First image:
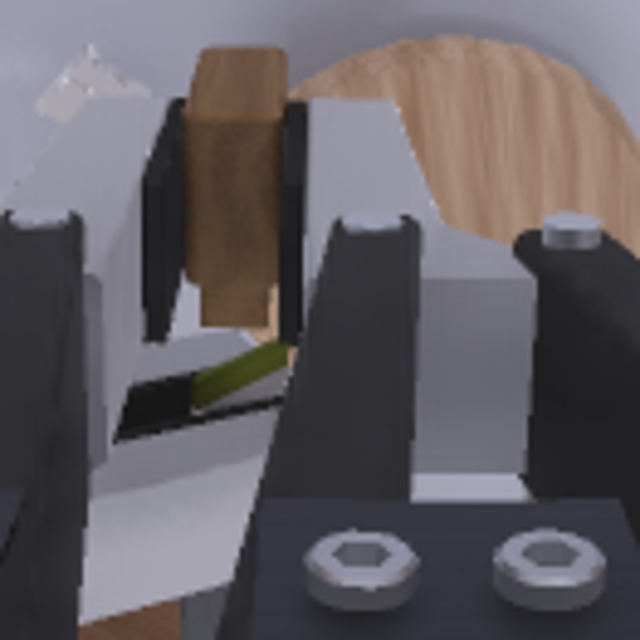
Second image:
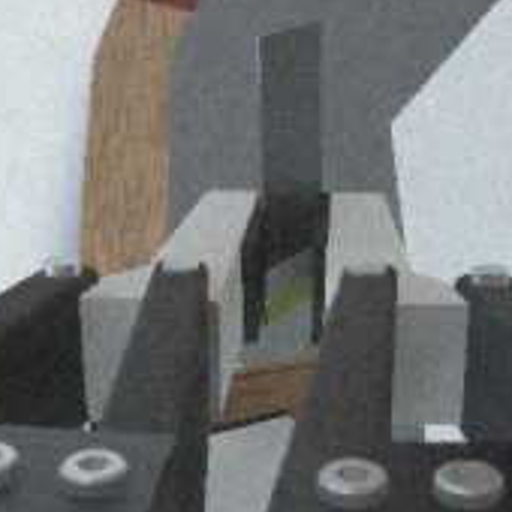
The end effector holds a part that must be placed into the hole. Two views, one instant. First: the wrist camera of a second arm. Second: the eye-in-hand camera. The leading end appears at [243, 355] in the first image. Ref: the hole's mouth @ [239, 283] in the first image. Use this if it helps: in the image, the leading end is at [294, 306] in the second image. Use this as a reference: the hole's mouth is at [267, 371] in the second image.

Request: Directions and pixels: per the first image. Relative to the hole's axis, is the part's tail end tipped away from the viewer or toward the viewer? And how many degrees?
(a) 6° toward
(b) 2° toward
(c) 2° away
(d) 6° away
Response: b

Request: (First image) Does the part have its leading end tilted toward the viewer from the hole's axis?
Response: No

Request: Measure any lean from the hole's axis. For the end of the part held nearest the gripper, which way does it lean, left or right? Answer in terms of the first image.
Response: left

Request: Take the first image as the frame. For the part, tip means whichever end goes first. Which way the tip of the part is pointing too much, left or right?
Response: It points too much to the right.

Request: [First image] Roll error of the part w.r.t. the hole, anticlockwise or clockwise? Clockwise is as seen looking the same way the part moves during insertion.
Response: Anticlockwise

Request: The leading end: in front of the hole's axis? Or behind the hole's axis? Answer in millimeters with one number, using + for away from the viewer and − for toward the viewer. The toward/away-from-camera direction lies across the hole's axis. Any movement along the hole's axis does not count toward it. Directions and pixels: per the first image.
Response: 5.4

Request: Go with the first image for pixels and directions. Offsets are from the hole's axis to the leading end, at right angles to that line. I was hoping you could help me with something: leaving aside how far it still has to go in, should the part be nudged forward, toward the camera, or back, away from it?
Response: forward

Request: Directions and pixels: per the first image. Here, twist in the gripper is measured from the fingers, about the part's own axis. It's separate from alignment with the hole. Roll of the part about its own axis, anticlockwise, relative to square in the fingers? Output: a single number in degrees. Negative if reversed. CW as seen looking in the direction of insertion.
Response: -30
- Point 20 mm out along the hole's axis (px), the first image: [239, 439]
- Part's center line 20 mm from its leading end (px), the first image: [233, 503]
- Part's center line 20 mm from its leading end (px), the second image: [292, 199]
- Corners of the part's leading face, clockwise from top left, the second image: [263, 325], [319, 287], [323, 288], [268, 326]
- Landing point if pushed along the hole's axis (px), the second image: [294, 365]
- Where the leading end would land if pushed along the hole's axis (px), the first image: [243, 265]

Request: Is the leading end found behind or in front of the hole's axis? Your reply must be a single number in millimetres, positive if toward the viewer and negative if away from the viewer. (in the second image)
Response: -2.3

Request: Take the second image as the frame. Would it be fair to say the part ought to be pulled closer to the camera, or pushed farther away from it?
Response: pulled

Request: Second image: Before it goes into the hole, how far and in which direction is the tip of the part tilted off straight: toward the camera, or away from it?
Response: 4° away from the camera

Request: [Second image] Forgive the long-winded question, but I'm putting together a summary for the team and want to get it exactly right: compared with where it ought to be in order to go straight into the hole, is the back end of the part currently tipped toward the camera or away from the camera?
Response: Toward
